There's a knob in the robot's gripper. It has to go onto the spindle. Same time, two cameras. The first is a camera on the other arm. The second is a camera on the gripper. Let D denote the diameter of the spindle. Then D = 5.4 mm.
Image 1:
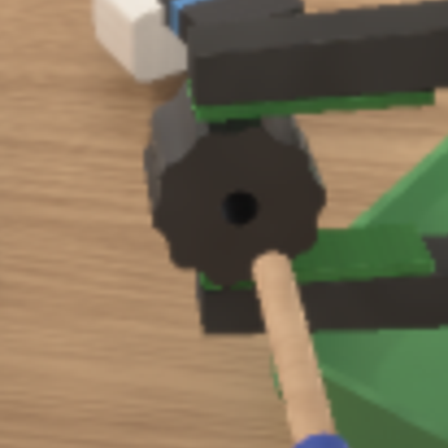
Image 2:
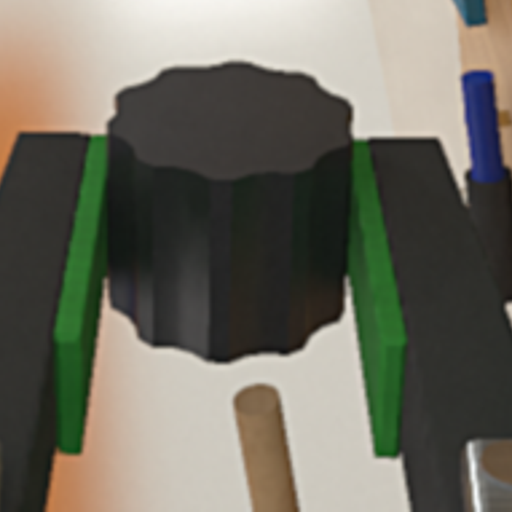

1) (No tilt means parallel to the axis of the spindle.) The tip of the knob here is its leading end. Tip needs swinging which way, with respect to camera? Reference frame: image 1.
Away from the camera.

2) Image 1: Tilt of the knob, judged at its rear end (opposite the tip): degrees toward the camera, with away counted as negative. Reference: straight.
-10°

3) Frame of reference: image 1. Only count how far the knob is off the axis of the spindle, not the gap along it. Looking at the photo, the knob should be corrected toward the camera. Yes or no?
No
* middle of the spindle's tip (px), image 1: [271, 268]
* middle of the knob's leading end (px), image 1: [239, 208]
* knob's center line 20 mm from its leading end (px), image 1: [224, 151]
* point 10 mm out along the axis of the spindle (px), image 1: [260, 224]
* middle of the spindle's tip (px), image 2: [256, 399]
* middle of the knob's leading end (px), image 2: [228, 287]
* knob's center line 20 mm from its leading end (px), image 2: [231, 125]
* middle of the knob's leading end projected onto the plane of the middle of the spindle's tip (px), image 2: [245, 384]
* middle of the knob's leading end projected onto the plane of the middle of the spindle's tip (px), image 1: [252, 263]

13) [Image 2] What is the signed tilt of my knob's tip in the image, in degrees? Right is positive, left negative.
-10°

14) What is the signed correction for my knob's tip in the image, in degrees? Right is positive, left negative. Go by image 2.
10°
